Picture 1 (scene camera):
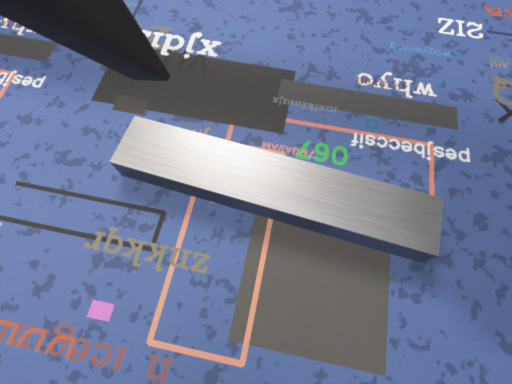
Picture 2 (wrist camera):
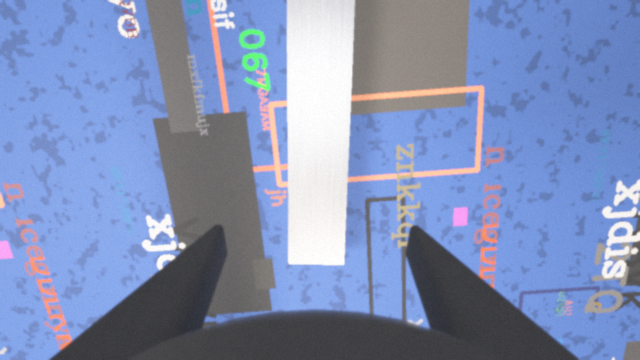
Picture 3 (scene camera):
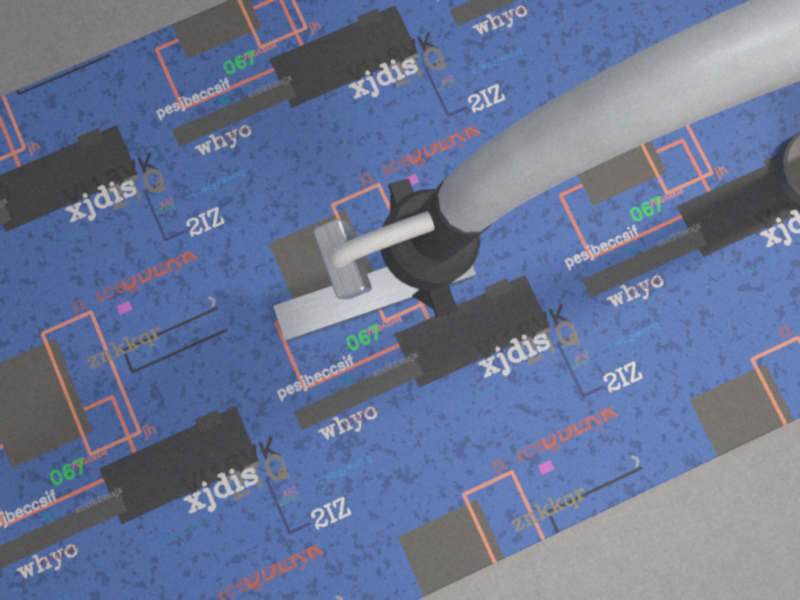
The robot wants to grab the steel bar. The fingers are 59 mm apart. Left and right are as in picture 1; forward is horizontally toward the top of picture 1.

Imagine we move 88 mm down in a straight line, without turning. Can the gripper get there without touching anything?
Yes
